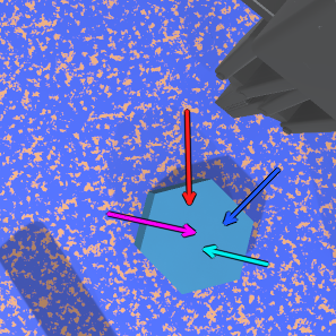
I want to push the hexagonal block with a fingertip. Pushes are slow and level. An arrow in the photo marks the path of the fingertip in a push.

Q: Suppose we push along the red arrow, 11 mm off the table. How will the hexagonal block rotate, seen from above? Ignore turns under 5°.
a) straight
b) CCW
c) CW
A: a

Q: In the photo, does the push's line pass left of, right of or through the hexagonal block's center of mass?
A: Through it

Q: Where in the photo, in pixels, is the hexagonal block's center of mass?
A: (191, 233)

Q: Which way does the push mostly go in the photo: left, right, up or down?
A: down
